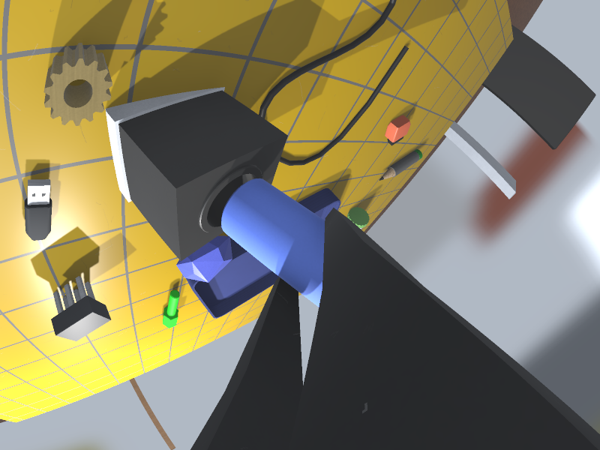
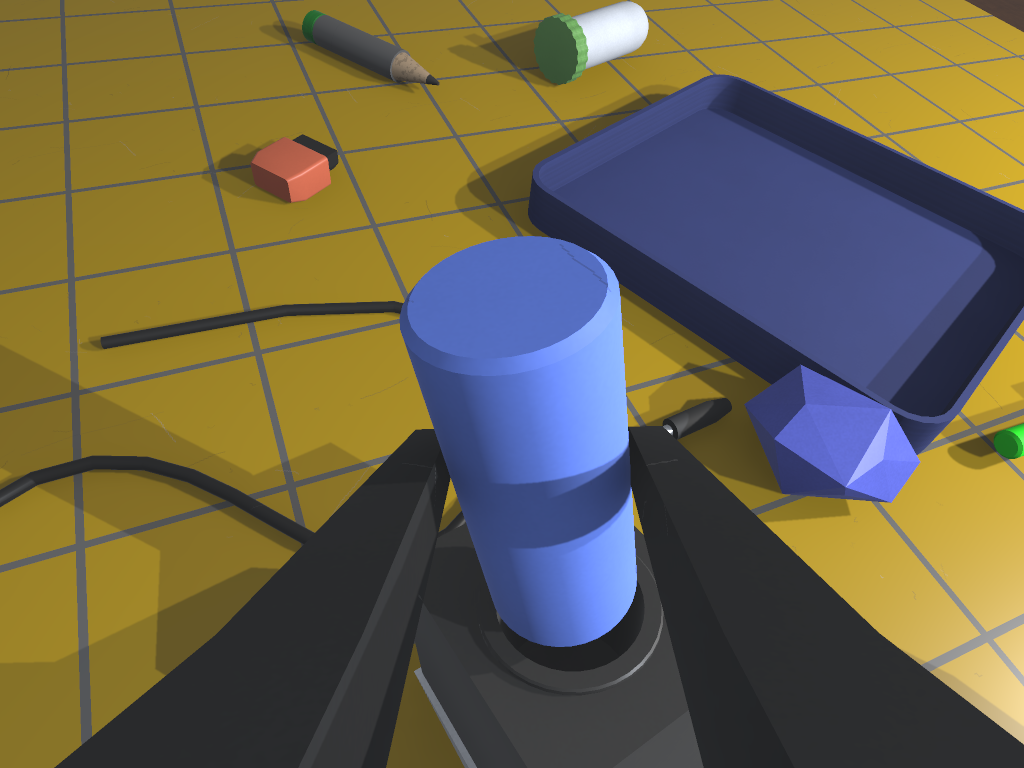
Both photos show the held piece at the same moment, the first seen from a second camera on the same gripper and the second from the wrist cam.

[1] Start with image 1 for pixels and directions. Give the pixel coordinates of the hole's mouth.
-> (233, 201)
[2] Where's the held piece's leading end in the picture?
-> (243, 205)
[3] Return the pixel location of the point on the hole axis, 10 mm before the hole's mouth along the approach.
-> (249, 216)
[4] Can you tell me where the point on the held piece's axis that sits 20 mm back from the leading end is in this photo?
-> (279, 231)
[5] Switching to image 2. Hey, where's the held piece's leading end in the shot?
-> (563, 579)
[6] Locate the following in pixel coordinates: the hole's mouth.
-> (569, 600)
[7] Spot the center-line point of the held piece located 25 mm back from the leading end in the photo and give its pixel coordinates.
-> (547, 500)
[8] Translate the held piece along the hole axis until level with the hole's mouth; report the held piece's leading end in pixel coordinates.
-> (562, 593)
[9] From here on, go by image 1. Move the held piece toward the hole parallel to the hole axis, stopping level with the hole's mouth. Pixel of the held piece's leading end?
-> (236, 199)
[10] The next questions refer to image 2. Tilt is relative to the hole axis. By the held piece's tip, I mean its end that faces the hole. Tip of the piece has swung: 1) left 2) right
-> 2
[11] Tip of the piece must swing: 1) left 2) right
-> 1
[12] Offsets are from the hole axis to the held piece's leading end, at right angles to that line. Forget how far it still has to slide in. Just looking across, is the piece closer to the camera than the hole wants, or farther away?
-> farther away
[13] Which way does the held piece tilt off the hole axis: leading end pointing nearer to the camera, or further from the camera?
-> further
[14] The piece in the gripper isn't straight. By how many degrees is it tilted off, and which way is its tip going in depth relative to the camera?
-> 4°, tip away from the camera
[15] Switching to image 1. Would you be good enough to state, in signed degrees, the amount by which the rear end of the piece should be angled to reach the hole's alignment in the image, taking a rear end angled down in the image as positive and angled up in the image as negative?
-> +5°
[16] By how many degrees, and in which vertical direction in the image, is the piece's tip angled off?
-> 5° down
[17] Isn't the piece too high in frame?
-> Yes
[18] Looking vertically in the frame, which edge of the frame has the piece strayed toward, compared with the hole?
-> The top edge
